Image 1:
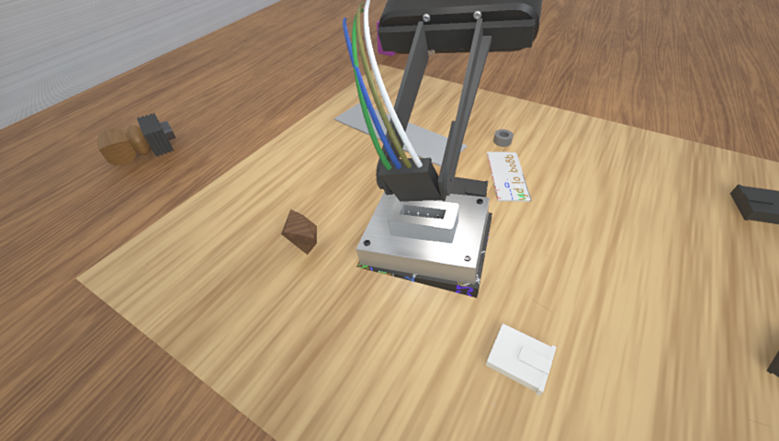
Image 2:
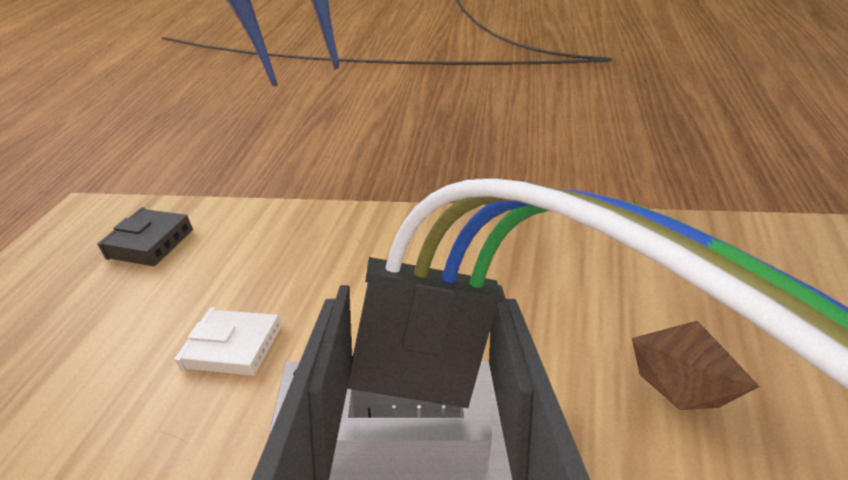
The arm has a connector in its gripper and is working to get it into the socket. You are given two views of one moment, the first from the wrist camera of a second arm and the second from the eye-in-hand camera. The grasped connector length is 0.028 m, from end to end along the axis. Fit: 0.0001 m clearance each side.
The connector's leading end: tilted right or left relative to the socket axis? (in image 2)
left
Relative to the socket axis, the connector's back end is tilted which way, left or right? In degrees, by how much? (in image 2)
right, 13 degrees
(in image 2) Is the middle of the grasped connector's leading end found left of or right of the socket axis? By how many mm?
right, 0.5 mm
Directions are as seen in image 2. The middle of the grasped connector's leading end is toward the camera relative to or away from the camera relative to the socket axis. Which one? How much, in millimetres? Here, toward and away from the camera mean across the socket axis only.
toward, 3.9 mm
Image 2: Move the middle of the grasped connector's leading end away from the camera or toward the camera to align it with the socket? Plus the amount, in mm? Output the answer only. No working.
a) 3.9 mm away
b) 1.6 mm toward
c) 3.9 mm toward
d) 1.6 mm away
a
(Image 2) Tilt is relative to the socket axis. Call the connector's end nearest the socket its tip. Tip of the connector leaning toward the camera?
Yes
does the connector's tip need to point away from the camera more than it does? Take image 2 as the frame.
yes
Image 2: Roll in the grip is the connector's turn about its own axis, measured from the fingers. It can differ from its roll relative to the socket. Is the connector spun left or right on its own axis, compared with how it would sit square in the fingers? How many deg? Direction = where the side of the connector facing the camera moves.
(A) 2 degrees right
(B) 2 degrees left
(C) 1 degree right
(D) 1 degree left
A
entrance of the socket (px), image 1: [422, 211]
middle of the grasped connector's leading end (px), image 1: [422, 195]
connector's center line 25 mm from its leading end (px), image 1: [405, 169]
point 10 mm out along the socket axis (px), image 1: [421, 199]
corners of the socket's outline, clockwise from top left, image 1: [403, 204], [446, 209], [443, 219], [399, 214]
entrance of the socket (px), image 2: [406, 402]
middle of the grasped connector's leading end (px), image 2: [408, 388]
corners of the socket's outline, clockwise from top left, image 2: [351, 388], [462, 388], [464, 417], [347, 417]
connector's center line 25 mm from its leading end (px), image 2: [431, 289]
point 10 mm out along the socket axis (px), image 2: [405, 374]
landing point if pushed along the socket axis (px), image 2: [408, 416]
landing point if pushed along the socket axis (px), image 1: [423, 207]
